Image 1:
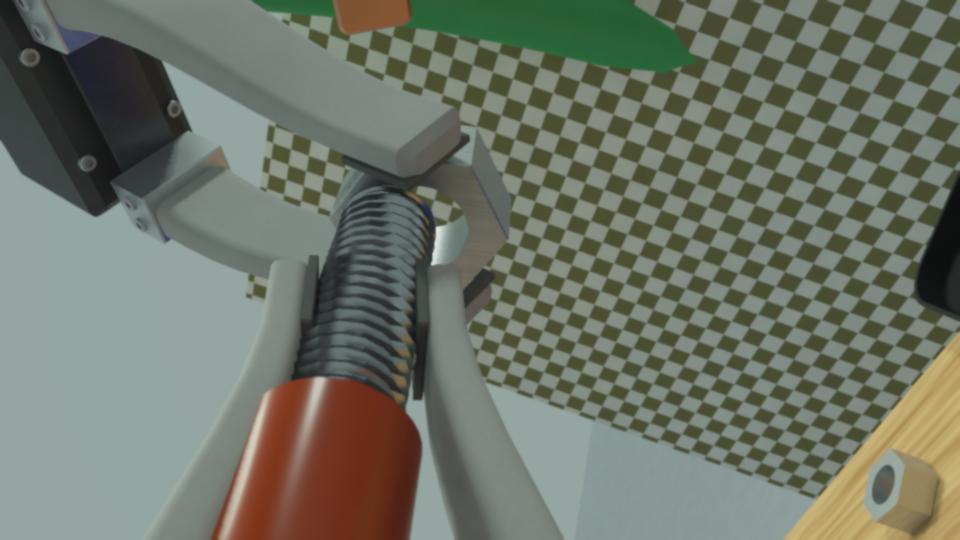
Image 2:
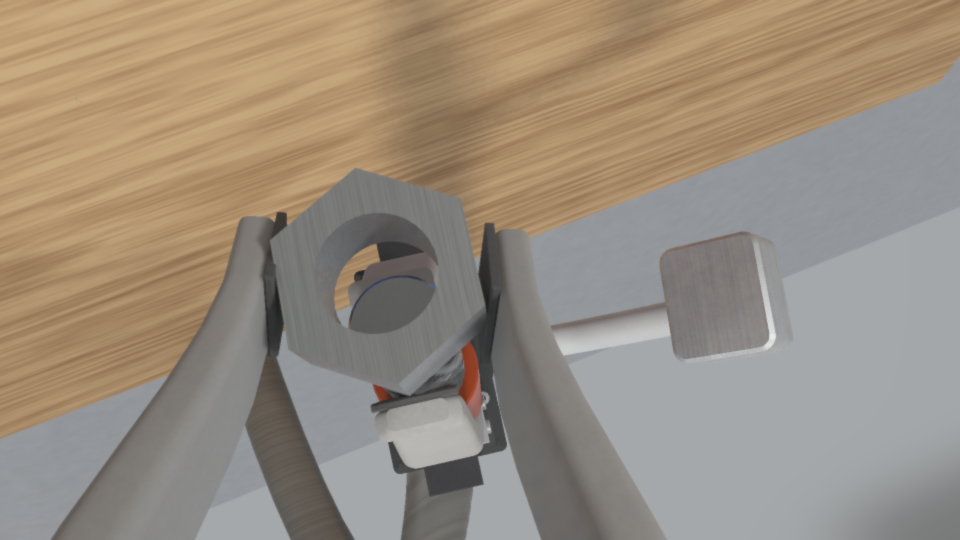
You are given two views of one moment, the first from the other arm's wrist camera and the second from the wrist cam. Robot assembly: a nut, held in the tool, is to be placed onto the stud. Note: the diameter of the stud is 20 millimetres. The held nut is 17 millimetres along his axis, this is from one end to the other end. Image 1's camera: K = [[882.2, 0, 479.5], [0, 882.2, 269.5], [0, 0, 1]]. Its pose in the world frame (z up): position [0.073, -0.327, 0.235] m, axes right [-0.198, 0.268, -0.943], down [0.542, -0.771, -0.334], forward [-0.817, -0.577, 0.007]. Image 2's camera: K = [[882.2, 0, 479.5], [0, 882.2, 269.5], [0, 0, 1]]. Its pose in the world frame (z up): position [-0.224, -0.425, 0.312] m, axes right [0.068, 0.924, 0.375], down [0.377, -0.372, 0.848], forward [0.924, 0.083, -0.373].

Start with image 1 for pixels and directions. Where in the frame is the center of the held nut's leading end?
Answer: [418, 229]

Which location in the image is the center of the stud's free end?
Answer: [389, 224]

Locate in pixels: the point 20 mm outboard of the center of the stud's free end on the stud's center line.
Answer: [402, 175]

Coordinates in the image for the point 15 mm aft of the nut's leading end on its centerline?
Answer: [426, 192]

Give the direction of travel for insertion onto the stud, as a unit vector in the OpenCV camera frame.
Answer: [-0.06, 0.59, -0.81]

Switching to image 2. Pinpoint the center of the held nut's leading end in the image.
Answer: [389, 295]

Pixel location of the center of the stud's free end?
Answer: [401, 326]

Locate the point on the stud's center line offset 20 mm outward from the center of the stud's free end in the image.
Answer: [388, 303]

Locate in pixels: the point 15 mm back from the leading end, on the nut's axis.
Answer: [377, 275]

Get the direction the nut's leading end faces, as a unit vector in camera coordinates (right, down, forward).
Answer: [0.03, 0.25, 0.97]

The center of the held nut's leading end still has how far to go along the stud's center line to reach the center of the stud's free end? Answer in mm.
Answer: 0.5 mm

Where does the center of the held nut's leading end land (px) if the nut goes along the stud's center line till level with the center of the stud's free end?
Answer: [390, 295]

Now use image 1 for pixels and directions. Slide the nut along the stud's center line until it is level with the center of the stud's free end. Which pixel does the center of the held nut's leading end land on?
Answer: [418, 230]

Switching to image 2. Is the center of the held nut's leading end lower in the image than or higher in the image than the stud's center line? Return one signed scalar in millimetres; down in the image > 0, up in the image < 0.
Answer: -5.6

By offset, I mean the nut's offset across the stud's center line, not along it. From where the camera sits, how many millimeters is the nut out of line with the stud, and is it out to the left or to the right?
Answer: 2.1 mm, to the left

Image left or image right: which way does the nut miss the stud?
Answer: Image left

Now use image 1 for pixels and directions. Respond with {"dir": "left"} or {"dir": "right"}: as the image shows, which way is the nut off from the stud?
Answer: {"dir": "right"}

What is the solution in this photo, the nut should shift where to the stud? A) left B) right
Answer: A
